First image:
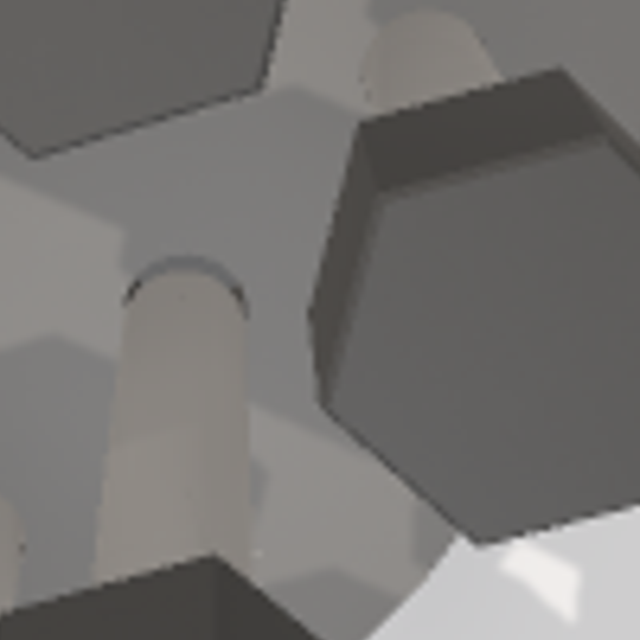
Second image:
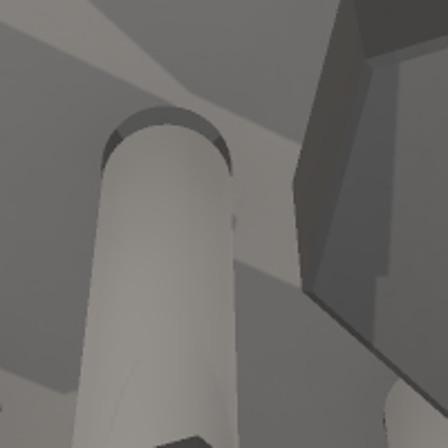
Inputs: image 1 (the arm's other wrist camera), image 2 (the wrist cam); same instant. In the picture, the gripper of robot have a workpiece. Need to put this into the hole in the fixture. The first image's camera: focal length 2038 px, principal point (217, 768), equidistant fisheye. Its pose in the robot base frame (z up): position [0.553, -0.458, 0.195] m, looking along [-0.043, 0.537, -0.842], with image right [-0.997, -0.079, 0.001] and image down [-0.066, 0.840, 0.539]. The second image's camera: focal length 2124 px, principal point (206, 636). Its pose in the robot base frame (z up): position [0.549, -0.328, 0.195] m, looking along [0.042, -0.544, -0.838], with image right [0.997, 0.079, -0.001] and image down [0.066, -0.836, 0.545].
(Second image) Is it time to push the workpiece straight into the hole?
Yes. It's lined up and straight, so guide it straight in.
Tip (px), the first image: (183, 328)
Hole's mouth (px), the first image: (185, 312)
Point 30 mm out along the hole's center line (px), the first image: (180, 442)
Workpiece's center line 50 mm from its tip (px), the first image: (172, 588)
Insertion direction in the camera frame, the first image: [0.00, -0.54, 0.84]
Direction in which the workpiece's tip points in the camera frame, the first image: [0.00, -0.54, 0.84]
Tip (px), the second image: (166, 187)
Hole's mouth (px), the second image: (166, 169)
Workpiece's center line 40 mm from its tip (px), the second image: (157, 398)
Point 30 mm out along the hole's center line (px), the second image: (160, 314)
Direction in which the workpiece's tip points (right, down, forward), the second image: [0.00, -0.54, 0.84]
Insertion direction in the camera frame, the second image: [0.00, -0.55, 0.84]
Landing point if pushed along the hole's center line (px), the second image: (167, 169)
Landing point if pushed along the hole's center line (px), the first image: (184, 312)
